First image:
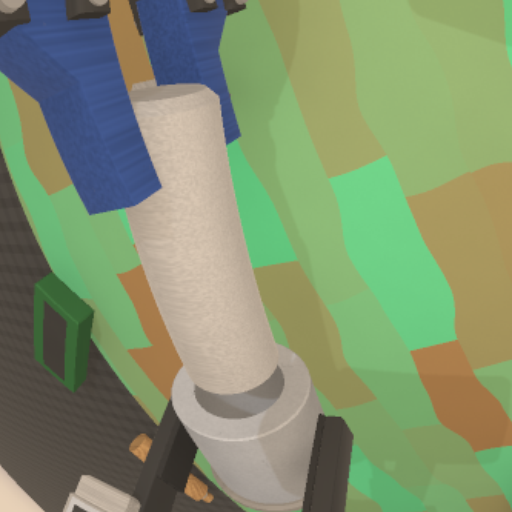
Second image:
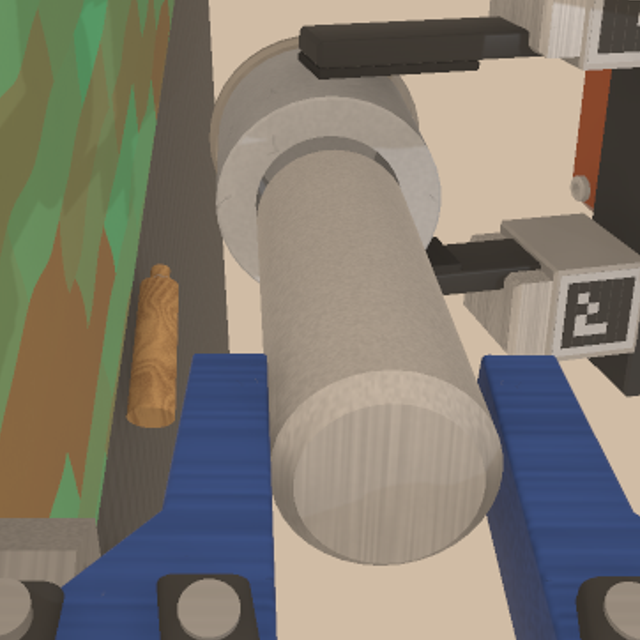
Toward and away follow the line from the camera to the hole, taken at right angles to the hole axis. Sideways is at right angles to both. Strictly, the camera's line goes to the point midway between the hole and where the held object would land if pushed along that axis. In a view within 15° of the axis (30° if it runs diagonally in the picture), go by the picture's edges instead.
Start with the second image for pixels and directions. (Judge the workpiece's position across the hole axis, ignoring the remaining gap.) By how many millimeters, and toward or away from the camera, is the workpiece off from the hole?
1.0 mm toward the camera.
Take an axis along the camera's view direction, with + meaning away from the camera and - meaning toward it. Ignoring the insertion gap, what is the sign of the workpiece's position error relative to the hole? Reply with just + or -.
-
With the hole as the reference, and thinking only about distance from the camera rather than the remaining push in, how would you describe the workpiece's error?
Closer to the camera than the target
